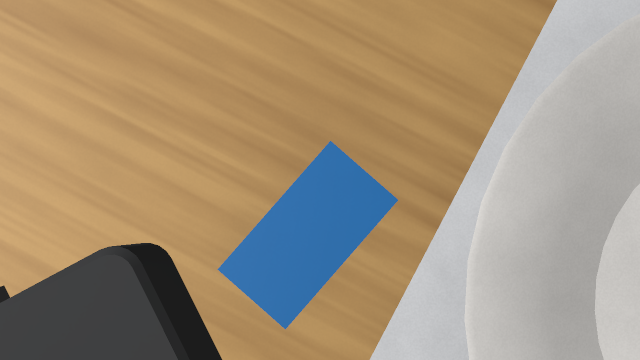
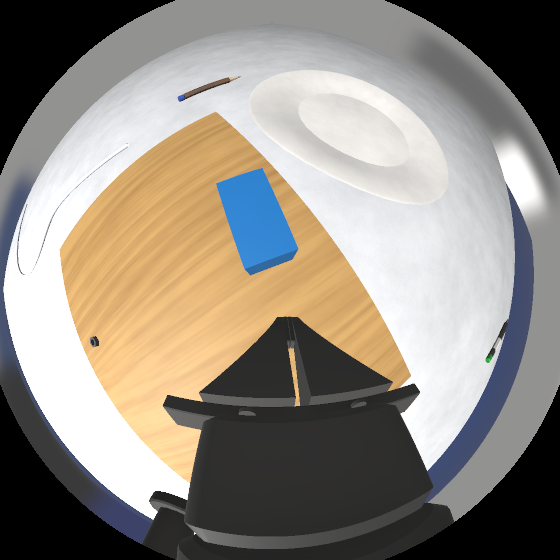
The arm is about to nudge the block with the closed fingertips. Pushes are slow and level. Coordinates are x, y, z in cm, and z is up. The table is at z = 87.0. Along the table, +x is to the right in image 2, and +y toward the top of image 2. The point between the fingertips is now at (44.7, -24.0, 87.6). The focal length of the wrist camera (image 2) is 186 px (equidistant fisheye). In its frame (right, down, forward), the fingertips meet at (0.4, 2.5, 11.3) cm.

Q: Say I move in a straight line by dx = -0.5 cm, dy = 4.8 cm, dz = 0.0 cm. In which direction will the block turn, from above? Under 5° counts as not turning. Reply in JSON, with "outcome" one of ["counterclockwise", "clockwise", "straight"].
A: {"outcome": "counterclockwise"}

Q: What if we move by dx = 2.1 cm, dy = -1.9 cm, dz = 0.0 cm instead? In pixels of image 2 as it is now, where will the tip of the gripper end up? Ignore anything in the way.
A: (319, 347)
